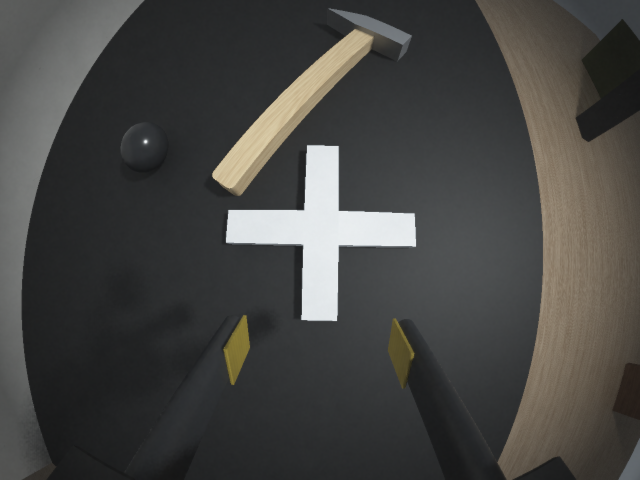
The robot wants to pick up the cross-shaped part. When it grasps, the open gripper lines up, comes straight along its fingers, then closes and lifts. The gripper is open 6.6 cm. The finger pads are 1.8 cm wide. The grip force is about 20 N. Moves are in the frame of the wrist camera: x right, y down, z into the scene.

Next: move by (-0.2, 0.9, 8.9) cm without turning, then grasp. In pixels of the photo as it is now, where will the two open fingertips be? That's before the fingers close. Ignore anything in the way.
(275, 304) and (357, 306)

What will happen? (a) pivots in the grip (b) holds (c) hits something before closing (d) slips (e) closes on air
e

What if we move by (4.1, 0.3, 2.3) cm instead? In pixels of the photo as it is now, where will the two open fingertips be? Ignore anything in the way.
(334, 324) and (444, 320)
